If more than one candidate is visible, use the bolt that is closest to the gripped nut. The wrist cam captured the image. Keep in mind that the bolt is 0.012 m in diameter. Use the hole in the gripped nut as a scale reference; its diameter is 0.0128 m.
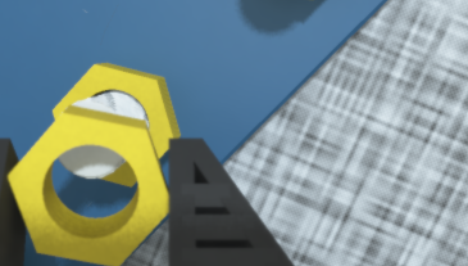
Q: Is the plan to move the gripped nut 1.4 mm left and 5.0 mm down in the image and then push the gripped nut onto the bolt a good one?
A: Not yet. That move goes the wrong way. Swing the gripped nut's back end 10 degrees left, pivoting on its leading end. Shift the gripped nut 1.4 mm left and 5.0 mm up in the image. Then push it straight on.
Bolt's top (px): (89, 140)
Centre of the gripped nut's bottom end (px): (95, 176)
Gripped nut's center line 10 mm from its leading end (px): (90, 191)
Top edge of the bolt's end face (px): (88, 101)
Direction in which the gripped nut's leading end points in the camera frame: [-0.05, -0.20, 0.98]
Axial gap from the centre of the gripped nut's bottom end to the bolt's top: 2.0 mm
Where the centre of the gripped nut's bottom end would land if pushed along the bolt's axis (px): (98, 173)
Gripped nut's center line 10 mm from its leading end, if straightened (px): (78, 190)
